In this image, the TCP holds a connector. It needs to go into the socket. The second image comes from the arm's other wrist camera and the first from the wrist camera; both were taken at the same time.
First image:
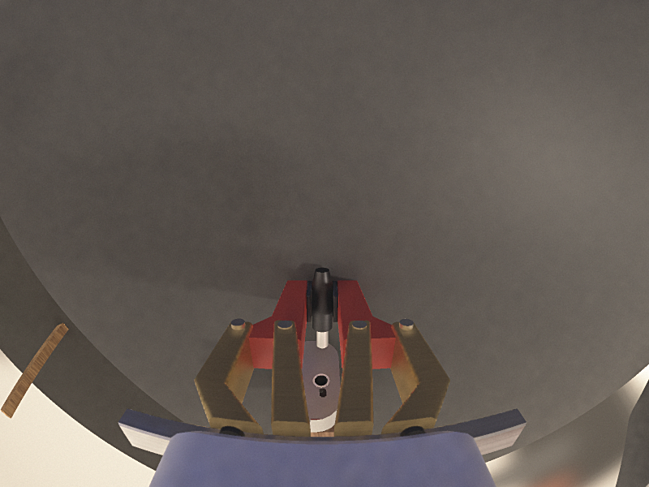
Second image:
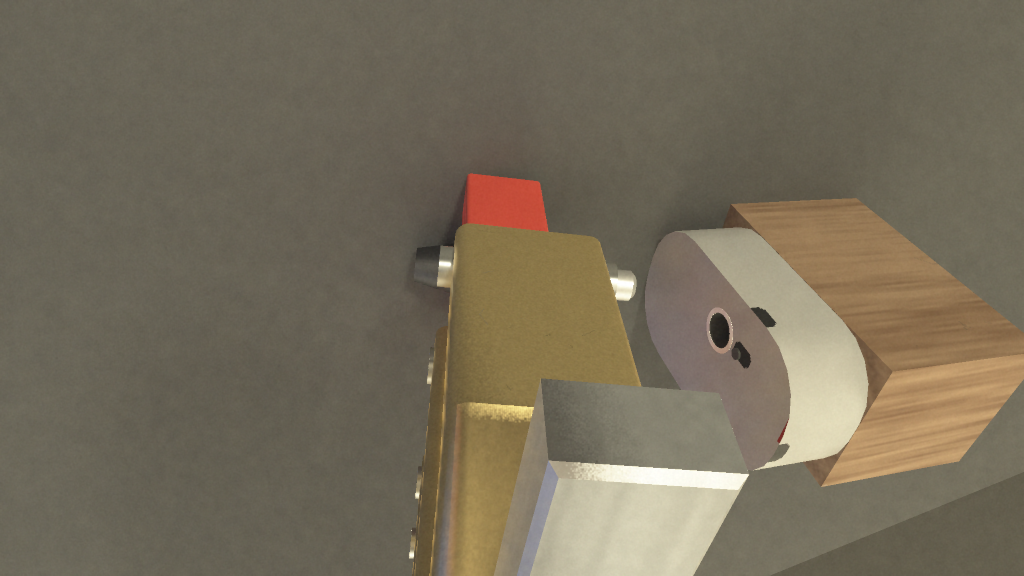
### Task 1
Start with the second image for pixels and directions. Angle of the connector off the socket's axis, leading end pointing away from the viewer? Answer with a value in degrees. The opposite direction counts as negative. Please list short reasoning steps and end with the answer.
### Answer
If it were straight, the connector would be seen about 64° from end-on
It's seen about 74° from end-on
Its tail end leans 74 - 64 = 10° away from the viewer, so its leading end points toward the viewer
=> -10
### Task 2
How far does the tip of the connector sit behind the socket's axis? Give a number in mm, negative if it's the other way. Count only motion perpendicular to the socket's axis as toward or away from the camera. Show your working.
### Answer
The second image: leading end at (633, 286), socket at (719, 330)
The first image: leading end at (322, 346), socket at (321, 380)
Let g be the gap along the axis, d the offset away from the second image's camera, and s the offset downward in the second image
s ≈ -9.1 mm
In the second image it looks 13.8 mm out along the axis: 0.84 g + 0.54 d + 0.02 s = 13.8
In the first image it looks 1.6 mm across the axis (right is positive): -0.63 d - 0.78 s = 1.6
Solving: g = 11.0 mm, d = 8.7 mm
=> 8.7
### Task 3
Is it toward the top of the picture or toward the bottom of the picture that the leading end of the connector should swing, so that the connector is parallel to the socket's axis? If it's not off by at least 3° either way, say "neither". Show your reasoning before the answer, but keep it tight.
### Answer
Leading end at (633, 286)
30 mm back along its center line: (466, 269)
If it were straight, that would be at (470, 299)
The difference has a component of 31.8 px toward the top of the picture
At about 5.83 px/mm, that's 31.8 / 5.83 = 5.5 mm
Its tail end leans asin(5.5 / 30) = 11° that way, so its leading end points toward the bottom of the picture
=> up
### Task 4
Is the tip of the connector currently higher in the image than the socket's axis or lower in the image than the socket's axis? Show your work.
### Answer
Leading end at (633, 286), socket at (719, 330)
Gap along the axis ≈ 11.0 mm
Pushed straight in, it lands at (687, 281)
Its miss has a component of 51.3 px toward the top of the picture
Scale that way ≈ 5.64 px/mm
Offset = 51.3 / 5.64 = 9.1 mm
=> higher
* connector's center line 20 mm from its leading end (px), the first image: (322, 309)
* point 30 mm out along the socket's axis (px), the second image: (554, 347)
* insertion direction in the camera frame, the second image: [0.96, -0.08, 0.28]
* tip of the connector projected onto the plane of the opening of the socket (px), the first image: (322, 359)
